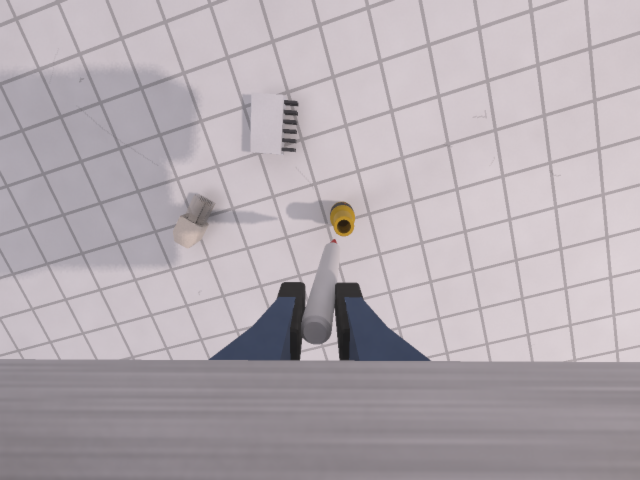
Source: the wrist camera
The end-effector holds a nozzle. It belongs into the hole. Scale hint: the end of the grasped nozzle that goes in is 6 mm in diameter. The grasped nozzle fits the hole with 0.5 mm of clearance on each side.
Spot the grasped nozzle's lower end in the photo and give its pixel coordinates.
[334, 240]
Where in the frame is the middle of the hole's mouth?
[343, 226]
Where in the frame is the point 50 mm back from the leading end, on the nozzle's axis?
[326, 276]
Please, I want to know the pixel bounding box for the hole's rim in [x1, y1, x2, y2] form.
[336, 219, 350, 233]
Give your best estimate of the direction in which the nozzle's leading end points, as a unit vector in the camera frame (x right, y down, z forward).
[0.09, -0.23, 0.97]
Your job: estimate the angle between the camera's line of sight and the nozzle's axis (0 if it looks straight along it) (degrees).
13.8°
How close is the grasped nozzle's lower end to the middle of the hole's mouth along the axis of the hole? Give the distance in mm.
Hard to tell from nearly end-on: about 1 to 17 mm. A look from the side would help.
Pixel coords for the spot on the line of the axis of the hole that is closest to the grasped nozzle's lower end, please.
[344, 229]
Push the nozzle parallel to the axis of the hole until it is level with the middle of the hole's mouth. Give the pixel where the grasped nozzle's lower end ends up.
[334, 236]
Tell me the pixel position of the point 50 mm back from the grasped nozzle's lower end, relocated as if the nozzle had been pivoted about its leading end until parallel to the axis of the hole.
[334, 277]
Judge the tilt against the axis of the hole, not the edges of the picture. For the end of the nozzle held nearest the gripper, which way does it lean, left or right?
left
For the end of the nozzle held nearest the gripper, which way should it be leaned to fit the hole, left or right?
right
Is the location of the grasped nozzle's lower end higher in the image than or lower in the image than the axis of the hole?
Lower
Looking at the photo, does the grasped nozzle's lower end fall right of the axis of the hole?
No
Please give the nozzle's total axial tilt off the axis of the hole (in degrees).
2.9°
